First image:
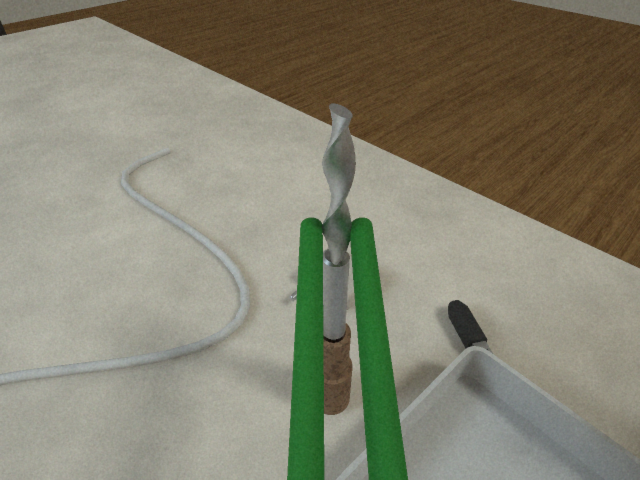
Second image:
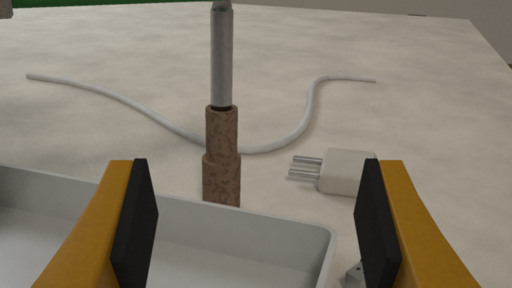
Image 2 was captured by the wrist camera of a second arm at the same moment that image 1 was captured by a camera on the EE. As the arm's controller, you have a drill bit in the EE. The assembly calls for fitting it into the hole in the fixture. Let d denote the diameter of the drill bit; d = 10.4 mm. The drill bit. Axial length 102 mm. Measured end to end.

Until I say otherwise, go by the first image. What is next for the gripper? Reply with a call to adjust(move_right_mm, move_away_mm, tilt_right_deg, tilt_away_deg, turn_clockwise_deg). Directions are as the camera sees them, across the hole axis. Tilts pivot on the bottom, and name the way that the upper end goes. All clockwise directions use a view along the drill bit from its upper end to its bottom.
adjust(0.0, 0.2, 0, 0, 0)
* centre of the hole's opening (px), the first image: (333, 332)
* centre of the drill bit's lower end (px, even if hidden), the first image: (333, 330)
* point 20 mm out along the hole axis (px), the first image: (334, 303)
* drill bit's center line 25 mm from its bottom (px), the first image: (334, 292)
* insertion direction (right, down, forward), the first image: [0.00, 0.74, 0.67]
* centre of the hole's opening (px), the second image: (221, 107)
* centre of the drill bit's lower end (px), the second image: (221, 105)
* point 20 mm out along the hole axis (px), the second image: (221, 67)
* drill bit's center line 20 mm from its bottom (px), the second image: (221, 64)
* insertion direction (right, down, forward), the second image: [-0.03, 0.92, 0.40]
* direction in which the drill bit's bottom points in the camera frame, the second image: [-0.03, 0.92, 0.39]
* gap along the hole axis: 1.4 mm
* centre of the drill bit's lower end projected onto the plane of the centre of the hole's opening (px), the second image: (221, 108)
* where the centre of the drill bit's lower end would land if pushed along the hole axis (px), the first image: (333, 332)

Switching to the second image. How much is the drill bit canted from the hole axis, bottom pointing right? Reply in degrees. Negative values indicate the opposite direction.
0
